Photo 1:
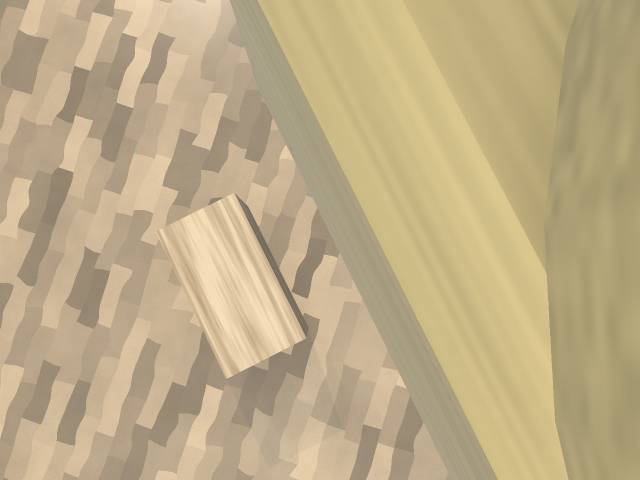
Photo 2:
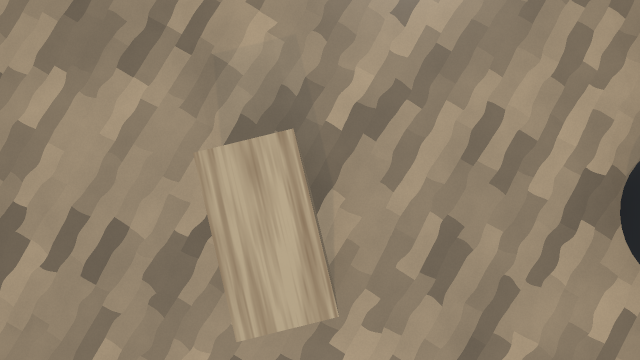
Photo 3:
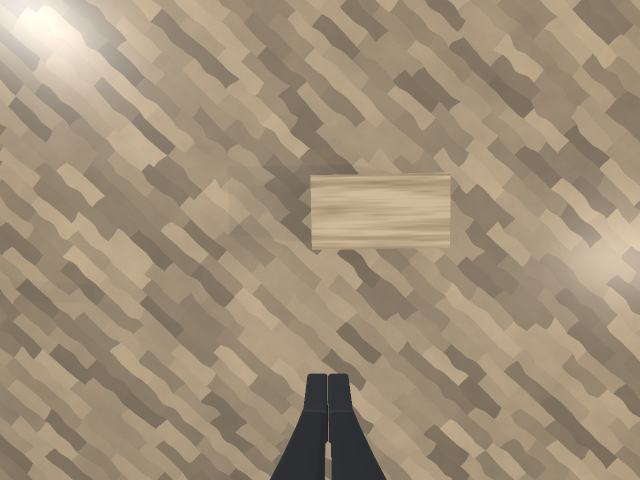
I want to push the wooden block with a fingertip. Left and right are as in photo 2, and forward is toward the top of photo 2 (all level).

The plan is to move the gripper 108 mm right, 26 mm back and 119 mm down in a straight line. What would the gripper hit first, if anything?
The wooden block
